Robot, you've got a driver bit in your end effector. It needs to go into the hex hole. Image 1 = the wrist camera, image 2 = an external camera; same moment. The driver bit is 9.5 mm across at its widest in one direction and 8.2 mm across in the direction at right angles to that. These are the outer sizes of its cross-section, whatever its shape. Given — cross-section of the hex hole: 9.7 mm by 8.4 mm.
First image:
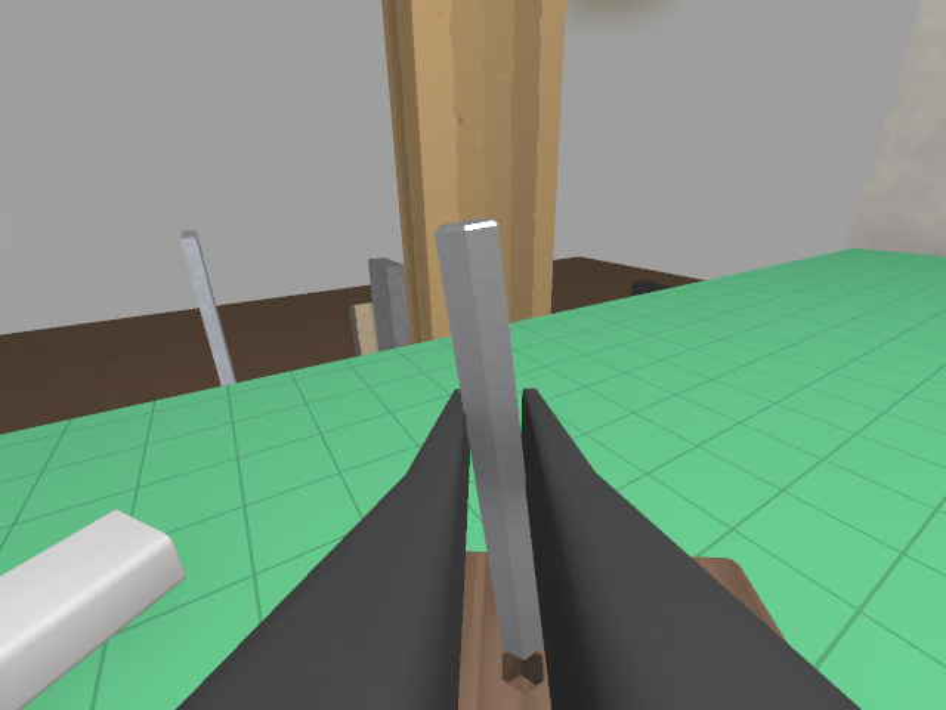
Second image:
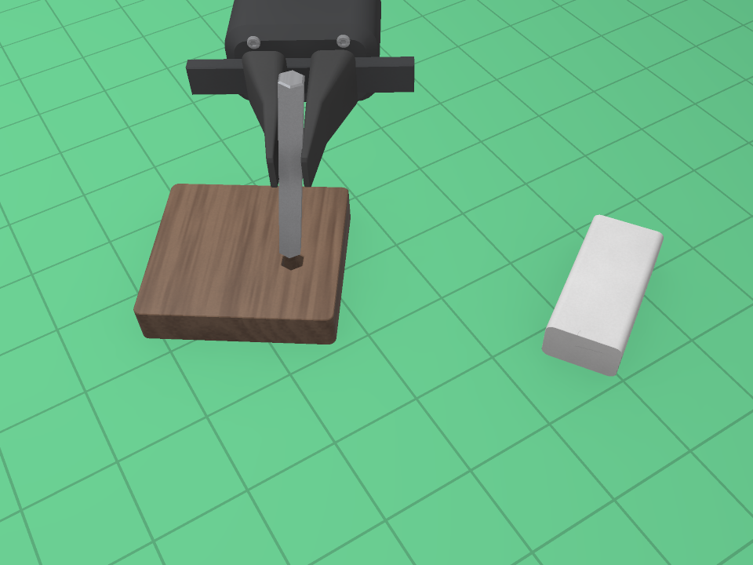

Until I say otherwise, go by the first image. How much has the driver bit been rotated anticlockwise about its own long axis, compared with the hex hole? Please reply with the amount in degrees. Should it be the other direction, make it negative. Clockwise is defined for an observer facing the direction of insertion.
+2.5
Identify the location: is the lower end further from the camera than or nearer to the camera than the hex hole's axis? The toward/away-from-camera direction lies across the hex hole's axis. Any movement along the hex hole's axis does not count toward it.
Further
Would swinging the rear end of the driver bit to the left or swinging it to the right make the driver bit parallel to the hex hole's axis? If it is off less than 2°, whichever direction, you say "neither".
Right
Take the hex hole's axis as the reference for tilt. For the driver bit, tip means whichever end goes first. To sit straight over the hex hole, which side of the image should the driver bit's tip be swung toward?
Left
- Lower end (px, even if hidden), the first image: [522, 637]
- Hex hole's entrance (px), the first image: [522, 666]
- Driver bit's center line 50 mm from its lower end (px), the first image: [494, 432]
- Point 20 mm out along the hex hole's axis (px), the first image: [524, 599]
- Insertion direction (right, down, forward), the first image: [0.01, 0.93, 0.38]
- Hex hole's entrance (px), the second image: [292, 260]
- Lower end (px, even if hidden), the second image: [290, 250]
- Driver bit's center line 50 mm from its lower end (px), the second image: [290, 154]
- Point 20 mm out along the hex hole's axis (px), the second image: [286, 226]
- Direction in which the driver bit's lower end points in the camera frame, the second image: [-0.08, 0.64, 0.77]
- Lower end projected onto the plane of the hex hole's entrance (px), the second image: [292, 262]
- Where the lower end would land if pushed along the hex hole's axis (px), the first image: [522, 660]
